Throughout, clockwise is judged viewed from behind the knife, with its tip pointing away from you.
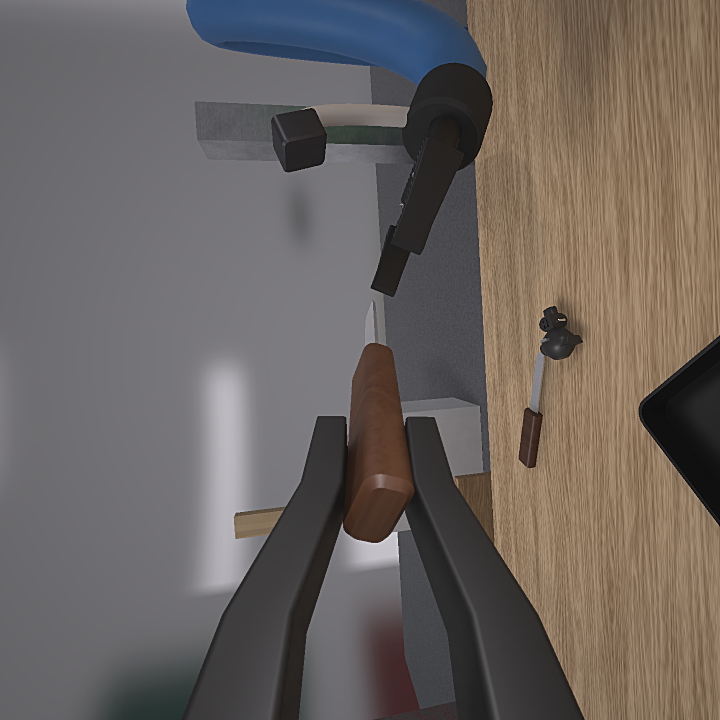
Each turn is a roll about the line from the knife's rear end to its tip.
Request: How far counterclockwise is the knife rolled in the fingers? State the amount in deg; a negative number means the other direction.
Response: -18
